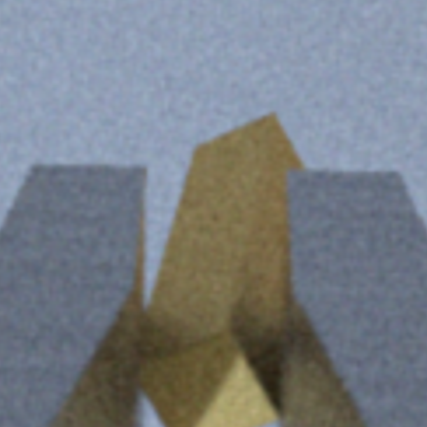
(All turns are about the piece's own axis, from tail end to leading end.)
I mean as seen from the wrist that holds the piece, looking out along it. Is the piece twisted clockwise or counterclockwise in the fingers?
Counterclockwise

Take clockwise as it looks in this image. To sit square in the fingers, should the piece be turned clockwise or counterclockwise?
Clockwise

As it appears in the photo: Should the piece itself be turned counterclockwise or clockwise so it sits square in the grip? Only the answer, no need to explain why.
Clockwise

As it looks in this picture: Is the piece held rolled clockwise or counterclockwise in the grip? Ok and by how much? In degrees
29 degrees counterclockwise
